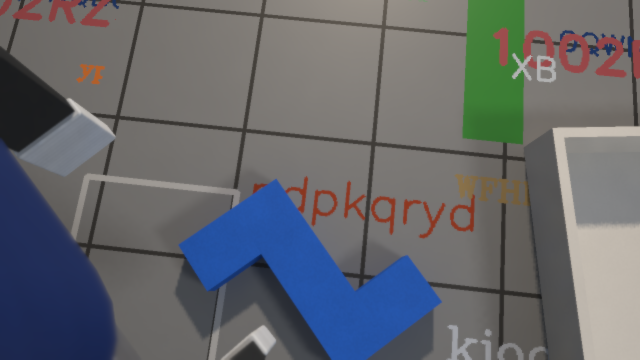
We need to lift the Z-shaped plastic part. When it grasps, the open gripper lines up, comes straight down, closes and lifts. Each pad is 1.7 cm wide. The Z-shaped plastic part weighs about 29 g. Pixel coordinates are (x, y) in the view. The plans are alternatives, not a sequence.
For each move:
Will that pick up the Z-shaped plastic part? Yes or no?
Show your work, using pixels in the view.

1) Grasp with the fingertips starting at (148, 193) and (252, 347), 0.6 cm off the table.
Way in: clear.
The fingers overlap it by 0.6 cm from their tips.
Width at the pads: 2.0 cm
Once gripped, the pads press on it head-on.
Weight: about 29 g
Center of mass: (308, 273), 4.1 cm horizontally from the middle of where it's gripped
The pads can hold that.
Answer: Yes

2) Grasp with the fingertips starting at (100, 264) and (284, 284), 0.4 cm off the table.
Way in: a finger hits the Z-shaped plastic part at (295, 305).
Answer: No

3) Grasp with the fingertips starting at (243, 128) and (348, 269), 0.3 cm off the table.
Way in: a finger hits the Z-shaped plastic part at (343, 274).
Answer: No

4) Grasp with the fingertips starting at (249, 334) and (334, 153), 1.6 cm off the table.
Way in: clear.
Between the pads: nothing. They close 0.4 cm short of it.
Answer: No

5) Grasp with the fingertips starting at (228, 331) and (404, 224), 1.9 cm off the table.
Way in: clear.
Between the pads: nothing. They close 0.7 cm short of it.
Answer: No
